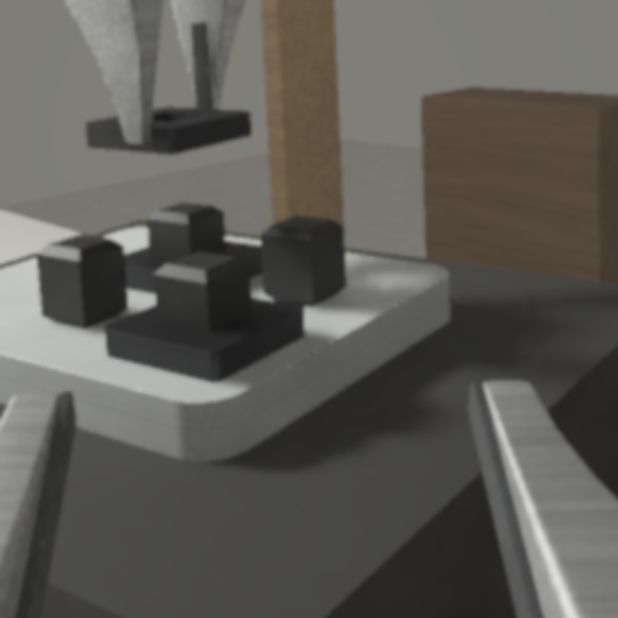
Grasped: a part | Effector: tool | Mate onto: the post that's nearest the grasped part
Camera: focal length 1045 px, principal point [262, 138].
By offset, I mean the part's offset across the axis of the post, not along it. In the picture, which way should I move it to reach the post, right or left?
right
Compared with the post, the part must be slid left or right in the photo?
Right
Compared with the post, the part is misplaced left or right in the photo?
Left
